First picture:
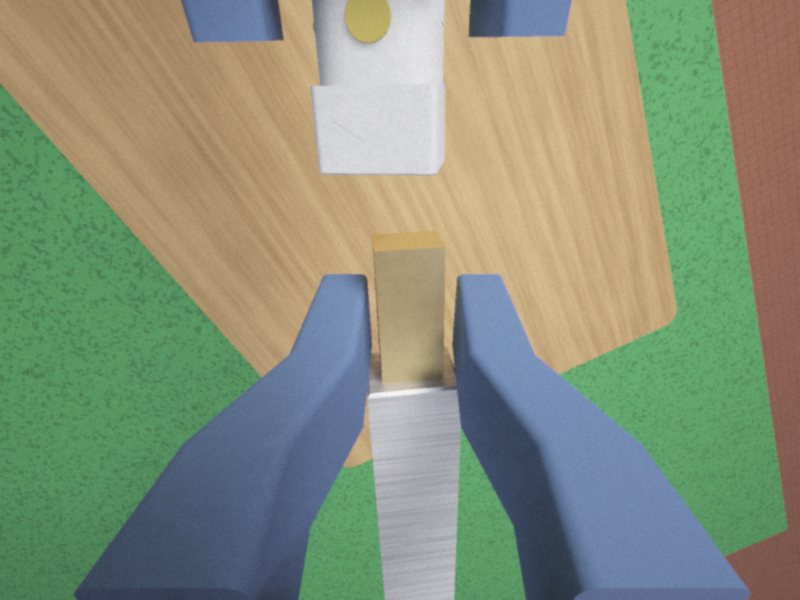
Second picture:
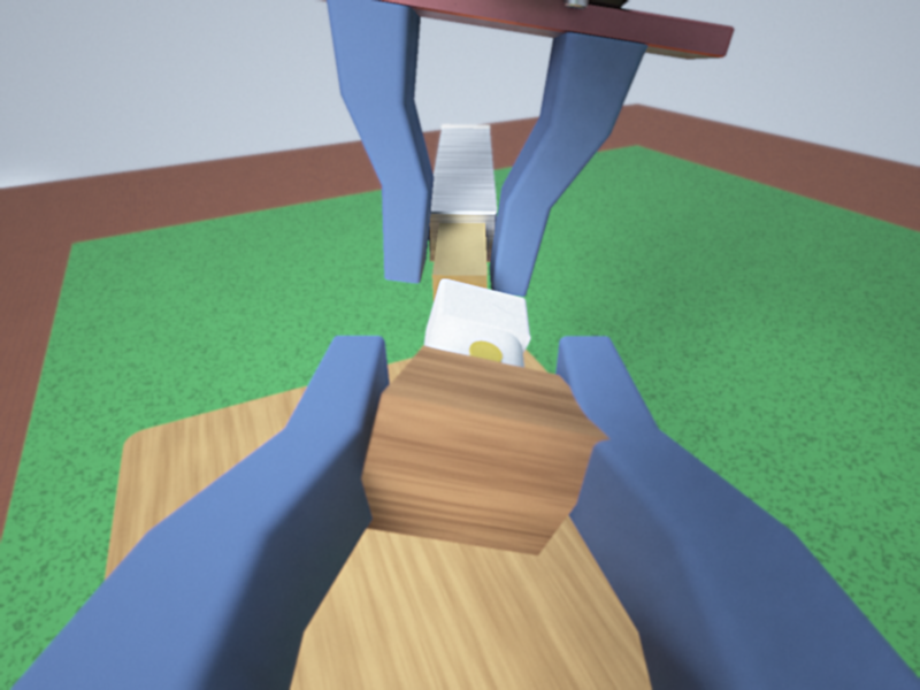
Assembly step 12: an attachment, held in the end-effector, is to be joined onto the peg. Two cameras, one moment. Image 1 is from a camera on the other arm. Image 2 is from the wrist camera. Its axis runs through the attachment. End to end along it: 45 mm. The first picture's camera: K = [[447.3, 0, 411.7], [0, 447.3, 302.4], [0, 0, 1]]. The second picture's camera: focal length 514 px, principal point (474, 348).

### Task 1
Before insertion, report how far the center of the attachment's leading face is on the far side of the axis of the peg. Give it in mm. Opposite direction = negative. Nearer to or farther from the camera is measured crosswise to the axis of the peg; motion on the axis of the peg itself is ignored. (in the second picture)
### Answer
-2.6
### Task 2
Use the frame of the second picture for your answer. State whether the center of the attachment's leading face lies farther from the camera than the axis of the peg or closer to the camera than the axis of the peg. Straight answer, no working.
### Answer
closer
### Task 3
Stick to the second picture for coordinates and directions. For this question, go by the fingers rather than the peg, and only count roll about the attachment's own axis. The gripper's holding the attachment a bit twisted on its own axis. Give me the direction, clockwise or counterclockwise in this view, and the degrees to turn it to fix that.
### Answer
Counterclockwise, 16°
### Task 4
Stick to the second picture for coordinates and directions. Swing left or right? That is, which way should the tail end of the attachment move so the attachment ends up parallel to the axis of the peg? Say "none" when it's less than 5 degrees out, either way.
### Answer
none
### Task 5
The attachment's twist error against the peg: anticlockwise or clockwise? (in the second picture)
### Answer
The twist error is clockwise.
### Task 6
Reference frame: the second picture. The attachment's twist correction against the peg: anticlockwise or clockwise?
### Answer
The twist correction is anticlockwise.
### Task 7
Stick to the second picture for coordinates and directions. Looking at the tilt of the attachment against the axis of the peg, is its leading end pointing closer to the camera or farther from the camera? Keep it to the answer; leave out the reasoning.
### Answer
closer
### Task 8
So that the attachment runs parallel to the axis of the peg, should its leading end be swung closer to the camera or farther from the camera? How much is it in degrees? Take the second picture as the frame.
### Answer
farther, 2 degrees
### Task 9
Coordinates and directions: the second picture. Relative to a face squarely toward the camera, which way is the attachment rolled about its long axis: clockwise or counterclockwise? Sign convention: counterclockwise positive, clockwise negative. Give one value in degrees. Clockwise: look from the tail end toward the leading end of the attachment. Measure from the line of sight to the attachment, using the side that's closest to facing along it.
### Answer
-16
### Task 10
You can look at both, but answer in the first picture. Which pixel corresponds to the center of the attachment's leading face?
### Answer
(385, 167)
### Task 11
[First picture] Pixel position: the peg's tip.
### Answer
(407, 240)
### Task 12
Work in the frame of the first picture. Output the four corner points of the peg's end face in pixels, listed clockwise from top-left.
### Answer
(371, 234), (436, 230), (445, 246), (374, 251)
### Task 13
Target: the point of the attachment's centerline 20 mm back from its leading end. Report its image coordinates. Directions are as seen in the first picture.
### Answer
(380, 32)
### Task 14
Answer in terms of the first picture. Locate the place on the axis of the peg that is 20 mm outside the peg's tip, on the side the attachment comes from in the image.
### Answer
(404, 129)
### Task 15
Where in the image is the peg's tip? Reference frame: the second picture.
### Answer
(460, 292)
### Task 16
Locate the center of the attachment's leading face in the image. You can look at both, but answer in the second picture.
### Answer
(474, 315)
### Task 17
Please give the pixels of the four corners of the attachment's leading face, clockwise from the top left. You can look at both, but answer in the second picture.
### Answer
(441, 277), (527, 298), (504, 350), (425, 332)
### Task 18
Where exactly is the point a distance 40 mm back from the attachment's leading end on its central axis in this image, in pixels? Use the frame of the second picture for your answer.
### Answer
(473, 462)
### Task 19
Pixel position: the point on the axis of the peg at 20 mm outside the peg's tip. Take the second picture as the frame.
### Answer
(458, 340)
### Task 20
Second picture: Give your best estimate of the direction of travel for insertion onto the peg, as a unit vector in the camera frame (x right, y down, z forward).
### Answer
[0.00, -0.61, 0.79]
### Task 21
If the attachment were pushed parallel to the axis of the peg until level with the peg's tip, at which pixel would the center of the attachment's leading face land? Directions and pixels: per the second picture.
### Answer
(474, 283)
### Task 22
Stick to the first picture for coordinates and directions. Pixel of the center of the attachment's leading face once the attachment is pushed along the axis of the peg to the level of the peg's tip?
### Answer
(389, 246)
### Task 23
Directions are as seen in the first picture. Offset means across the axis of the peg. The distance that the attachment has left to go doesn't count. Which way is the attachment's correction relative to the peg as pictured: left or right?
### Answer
Right
